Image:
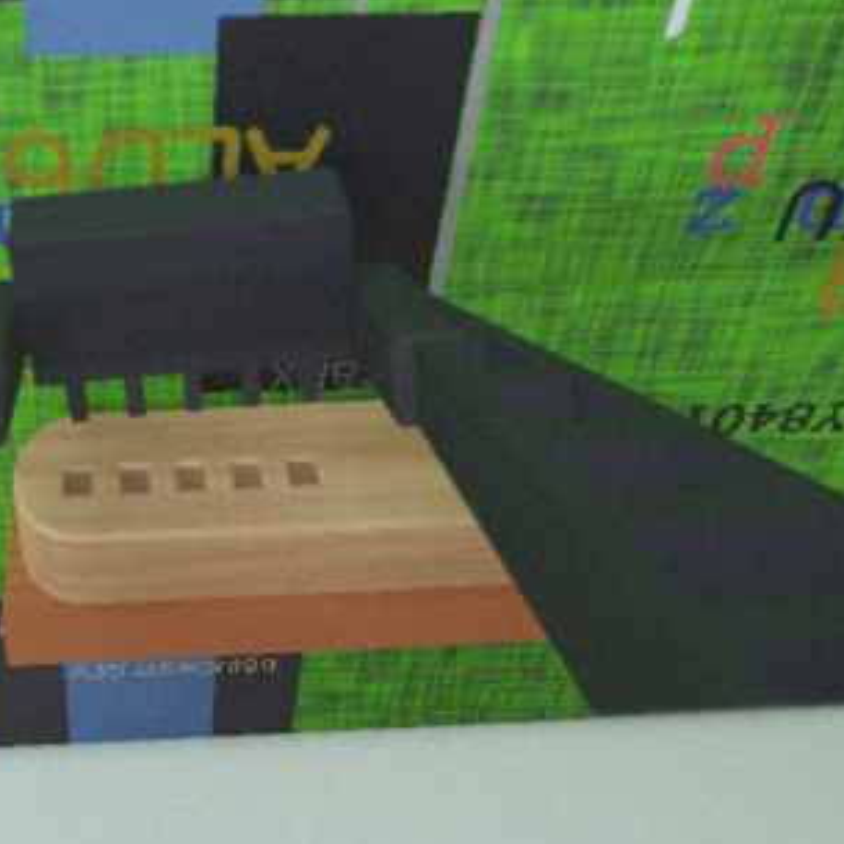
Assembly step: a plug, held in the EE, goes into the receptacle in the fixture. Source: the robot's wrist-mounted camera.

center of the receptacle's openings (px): (191, 475)
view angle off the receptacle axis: 37°
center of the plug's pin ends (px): (194, 404)
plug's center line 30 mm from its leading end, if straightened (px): (193, 237)

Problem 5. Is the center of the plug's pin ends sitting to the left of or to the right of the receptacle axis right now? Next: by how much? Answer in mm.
right, 0.4 mm

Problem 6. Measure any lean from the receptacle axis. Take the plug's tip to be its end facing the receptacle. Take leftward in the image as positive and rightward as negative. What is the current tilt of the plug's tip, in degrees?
-4°

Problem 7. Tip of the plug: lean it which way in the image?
Left
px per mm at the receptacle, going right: 7.1
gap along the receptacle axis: 10.3 mm
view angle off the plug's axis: 40°
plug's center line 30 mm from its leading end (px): (178, 238)
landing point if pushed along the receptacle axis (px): (194, 454)
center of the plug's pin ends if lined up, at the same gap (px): (191, 426)

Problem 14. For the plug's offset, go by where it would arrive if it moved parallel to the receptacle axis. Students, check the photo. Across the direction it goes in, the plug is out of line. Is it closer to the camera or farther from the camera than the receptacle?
Farther

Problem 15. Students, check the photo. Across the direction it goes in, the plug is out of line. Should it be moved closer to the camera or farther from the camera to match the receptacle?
Closer
